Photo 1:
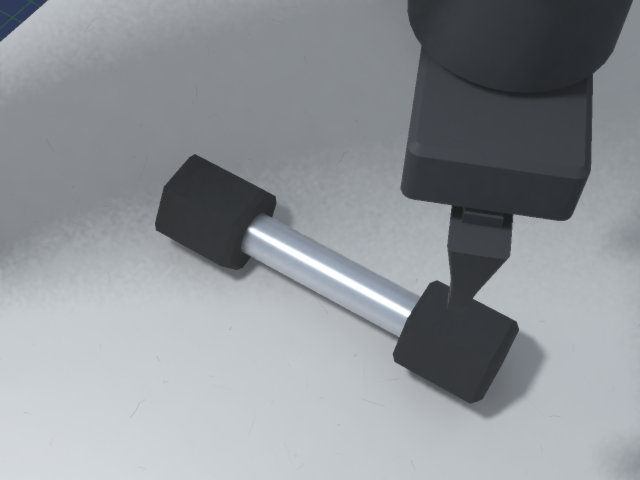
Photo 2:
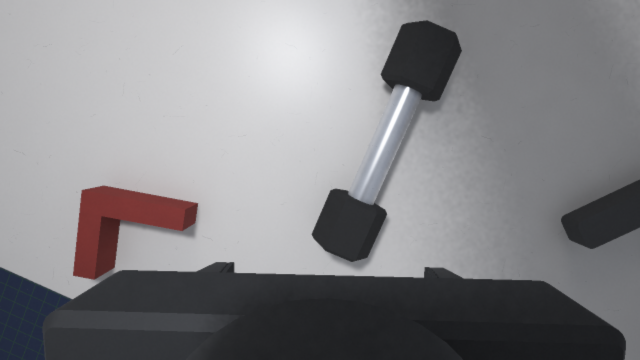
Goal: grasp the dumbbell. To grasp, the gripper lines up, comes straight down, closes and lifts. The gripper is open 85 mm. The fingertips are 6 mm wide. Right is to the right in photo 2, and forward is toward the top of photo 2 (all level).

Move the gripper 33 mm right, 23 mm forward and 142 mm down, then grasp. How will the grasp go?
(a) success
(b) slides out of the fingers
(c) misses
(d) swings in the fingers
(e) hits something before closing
b
